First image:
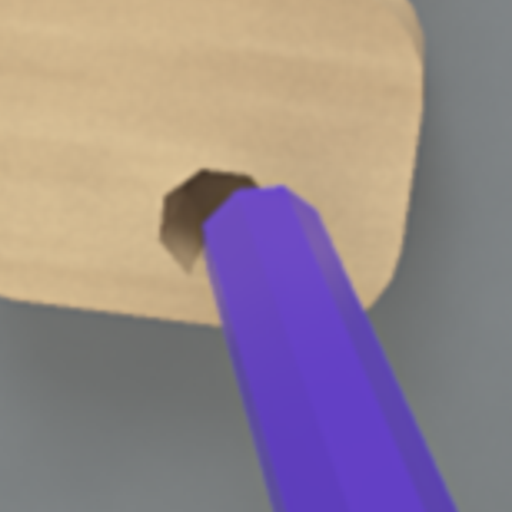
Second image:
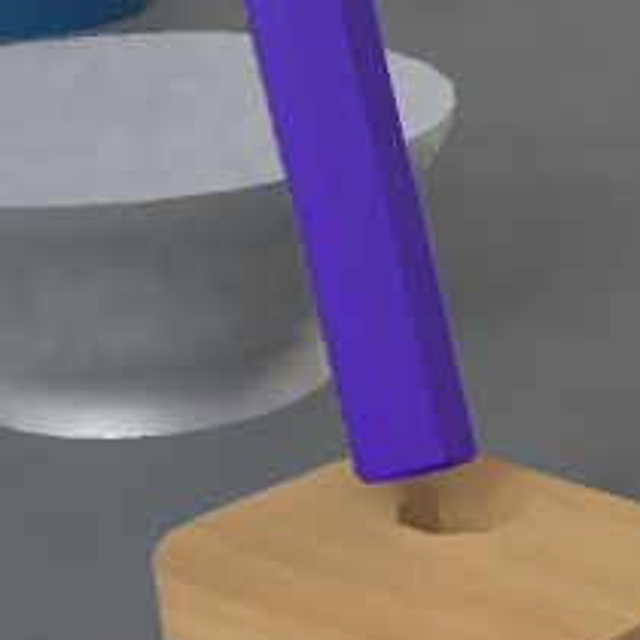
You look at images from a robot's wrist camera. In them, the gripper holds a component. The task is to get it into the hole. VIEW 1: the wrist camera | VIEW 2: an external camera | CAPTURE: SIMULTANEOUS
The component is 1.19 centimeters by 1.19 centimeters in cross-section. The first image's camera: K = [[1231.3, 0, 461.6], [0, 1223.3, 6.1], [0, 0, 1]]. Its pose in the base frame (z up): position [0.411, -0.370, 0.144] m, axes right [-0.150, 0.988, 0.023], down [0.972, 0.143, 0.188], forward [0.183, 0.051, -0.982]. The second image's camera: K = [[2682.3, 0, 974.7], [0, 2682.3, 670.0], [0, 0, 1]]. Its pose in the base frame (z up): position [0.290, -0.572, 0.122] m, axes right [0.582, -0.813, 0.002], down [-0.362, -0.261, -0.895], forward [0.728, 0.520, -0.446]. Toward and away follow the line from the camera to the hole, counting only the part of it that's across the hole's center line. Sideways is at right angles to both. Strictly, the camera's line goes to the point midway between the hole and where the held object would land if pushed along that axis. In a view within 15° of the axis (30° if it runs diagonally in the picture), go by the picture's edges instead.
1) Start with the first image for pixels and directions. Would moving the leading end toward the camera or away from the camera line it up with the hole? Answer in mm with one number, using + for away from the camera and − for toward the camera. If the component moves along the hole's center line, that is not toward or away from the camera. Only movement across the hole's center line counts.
2.2
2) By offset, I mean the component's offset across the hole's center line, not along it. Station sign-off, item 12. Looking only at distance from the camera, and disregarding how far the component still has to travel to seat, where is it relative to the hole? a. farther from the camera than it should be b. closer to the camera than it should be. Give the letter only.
b
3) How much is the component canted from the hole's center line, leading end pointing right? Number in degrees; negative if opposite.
-20
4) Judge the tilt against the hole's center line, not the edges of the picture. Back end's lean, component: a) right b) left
a
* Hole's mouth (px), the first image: (219, 226)
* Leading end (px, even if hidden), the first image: (260, 234)
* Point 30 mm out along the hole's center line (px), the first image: (158, 354)
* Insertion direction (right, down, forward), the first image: [-0.02, -0.19, 0.98]
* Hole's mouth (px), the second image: (461, 509)
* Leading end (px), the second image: (418, 472)
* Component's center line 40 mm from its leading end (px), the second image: (324, 73)
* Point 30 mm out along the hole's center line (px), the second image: (435, 219)
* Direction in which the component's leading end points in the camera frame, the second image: [0.20, 0.97, 0.16]
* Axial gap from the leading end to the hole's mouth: 3.1 mm
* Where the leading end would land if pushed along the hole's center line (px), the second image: (420, 501)
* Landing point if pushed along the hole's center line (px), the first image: (264, 223)
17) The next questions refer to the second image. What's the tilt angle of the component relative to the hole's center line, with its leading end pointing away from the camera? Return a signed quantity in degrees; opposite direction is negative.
-19
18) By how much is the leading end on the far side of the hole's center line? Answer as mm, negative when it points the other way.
2.9
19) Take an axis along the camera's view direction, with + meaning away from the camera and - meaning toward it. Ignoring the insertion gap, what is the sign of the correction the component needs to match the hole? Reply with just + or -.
-
